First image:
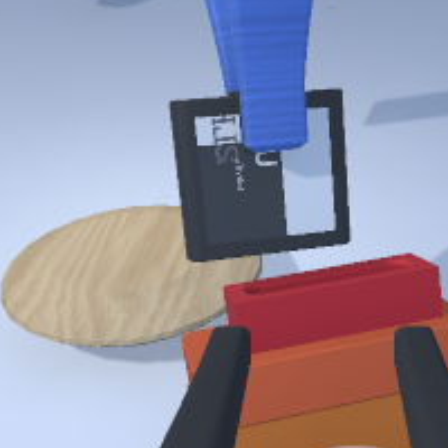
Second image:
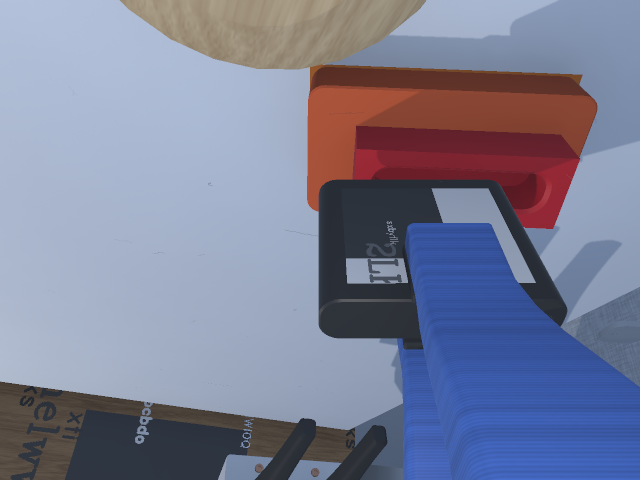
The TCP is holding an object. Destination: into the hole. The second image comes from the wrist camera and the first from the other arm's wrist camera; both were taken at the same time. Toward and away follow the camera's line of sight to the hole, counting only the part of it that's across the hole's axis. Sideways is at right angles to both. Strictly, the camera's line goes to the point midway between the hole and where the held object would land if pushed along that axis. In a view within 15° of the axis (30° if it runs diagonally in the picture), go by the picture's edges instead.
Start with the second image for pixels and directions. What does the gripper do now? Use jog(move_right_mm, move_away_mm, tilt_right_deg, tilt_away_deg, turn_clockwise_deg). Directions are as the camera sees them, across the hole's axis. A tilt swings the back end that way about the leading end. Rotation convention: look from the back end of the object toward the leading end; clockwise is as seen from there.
jog(14.2, 9.5, -2, -2, 1)

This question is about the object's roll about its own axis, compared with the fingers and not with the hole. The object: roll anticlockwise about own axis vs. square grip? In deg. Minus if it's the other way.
0
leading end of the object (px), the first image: (270, 249)
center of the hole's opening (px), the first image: (328, 276)
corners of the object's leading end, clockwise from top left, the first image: (186, 256), (342, 237), (353, 243), (191, 263)
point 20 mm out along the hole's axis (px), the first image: (321, 213)
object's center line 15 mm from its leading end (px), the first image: (266, 201)
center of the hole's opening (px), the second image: (459, 190)
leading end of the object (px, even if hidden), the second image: (409, 197)
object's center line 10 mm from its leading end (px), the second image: (414, 217)
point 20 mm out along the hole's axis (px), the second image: (472, 229)
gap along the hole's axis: 10.8 mm
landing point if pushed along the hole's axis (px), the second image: (406, 178)
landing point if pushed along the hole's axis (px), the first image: (274, 283)
